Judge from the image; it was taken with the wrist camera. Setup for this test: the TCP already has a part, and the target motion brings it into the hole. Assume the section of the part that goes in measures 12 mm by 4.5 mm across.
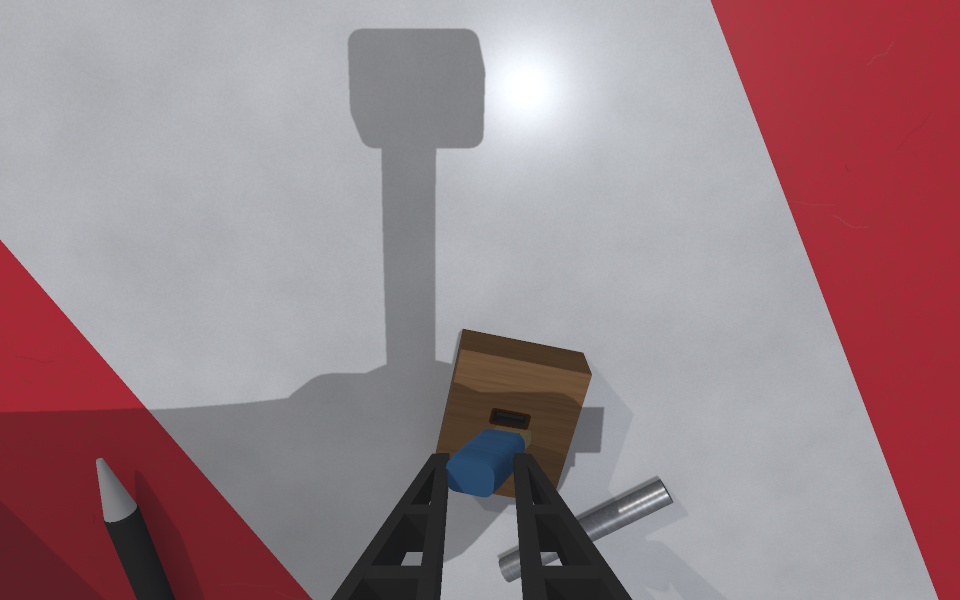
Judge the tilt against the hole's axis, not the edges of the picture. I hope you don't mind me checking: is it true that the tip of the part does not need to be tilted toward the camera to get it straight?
No

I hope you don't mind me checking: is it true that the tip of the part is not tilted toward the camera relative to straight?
Yes

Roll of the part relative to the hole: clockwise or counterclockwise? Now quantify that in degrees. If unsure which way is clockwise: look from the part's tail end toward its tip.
counterclockwise, 12.2°

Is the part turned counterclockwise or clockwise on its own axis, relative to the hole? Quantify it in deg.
counterclockwise, 12.2°

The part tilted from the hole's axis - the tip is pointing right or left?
right

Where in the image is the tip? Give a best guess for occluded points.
[513, 434]

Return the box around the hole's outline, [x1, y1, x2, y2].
[491, 410, 528, 428]

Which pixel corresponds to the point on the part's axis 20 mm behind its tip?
[493, 454]

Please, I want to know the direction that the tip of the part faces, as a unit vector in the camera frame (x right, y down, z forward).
[0.36, -0.09, 0.93]

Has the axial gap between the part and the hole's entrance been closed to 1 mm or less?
no

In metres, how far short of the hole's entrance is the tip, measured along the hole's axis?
0.0092 m

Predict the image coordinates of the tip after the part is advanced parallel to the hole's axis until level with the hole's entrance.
[512, 419]
